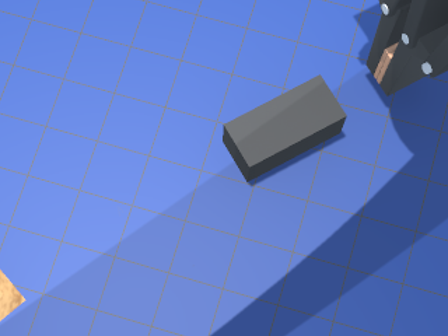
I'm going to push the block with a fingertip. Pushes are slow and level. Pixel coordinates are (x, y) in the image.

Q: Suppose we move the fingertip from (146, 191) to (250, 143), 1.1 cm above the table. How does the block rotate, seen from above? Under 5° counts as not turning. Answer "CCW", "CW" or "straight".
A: straight

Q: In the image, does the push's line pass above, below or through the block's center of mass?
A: Through it
